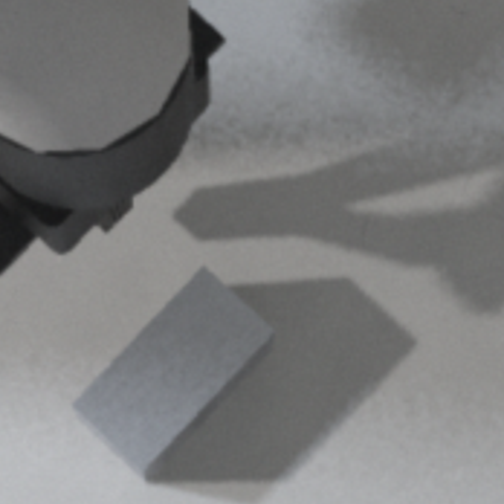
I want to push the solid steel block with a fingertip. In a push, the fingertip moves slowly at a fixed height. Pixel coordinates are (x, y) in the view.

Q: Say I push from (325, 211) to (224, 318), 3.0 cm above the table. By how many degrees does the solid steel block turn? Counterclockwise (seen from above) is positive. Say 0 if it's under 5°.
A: 0
